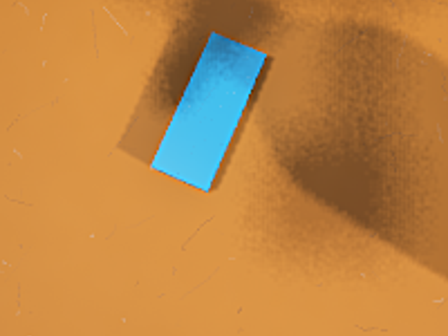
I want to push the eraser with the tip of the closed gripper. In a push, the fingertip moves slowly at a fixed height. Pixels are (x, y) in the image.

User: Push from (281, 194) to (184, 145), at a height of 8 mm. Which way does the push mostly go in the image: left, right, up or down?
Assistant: left

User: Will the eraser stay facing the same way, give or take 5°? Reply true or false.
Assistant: false
